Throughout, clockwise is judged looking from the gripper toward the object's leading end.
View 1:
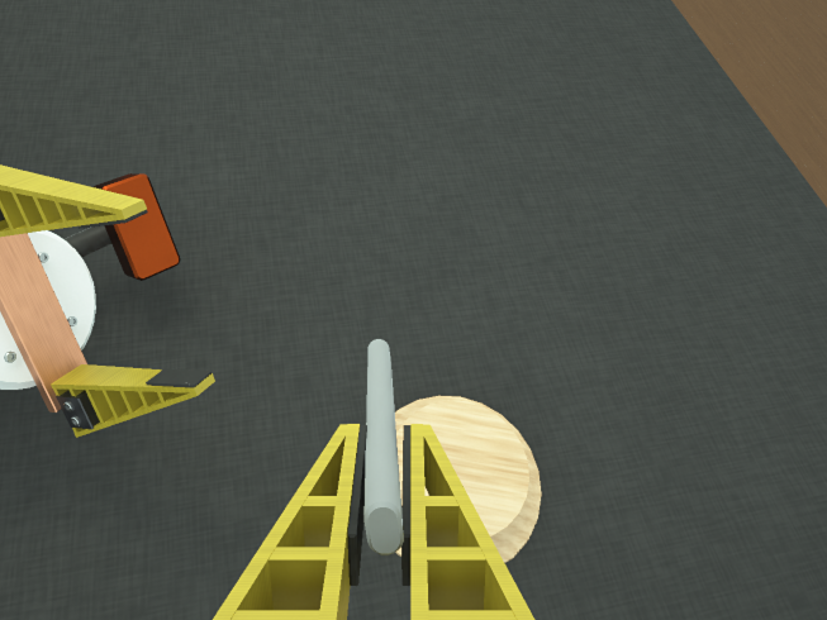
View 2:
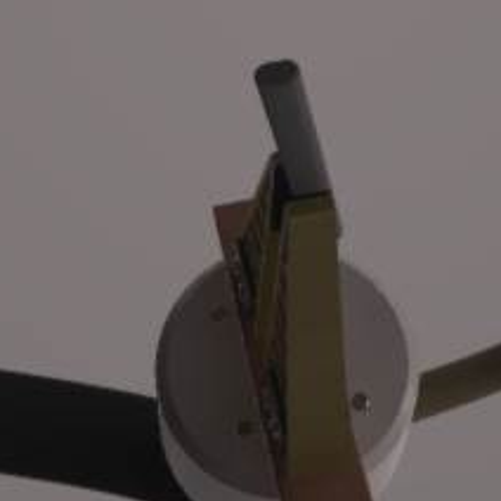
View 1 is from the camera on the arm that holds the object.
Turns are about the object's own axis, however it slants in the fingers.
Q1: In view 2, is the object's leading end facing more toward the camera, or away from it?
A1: Toward

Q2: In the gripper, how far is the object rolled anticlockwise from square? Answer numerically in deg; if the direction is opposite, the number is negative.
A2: 8
